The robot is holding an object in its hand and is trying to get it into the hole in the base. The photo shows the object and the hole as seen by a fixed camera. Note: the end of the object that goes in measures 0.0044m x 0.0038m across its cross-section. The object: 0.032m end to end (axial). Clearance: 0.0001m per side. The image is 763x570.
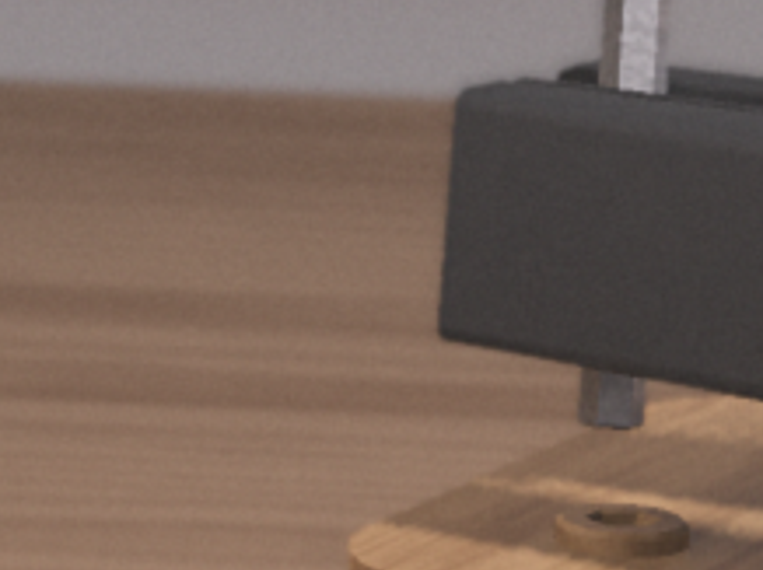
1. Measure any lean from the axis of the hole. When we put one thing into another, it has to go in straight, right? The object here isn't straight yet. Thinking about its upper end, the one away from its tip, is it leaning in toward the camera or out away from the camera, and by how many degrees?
Out away from the camera, 8 degrees.
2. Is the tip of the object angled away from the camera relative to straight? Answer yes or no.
no
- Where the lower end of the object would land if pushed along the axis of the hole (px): [604, 516]
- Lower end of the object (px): [610, 426]
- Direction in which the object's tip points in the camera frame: [-0.05, 0.98, 0.19]
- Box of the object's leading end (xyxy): [578, 423, 641, 430]
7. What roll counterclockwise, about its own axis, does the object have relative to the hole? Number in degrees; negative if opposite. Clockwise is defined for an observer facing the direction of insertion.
0
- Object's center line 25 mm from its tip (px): [635, 34]
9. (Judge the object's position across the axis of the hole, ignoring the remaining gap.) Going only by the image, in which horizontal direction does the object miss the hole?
Leftward
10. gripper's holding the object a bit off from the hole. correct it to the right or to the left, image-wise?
to the right
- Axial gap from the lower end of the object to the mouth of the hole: 6.0 mm
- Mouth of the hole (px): [622, 517]
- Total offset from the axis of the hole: 1.2 mm
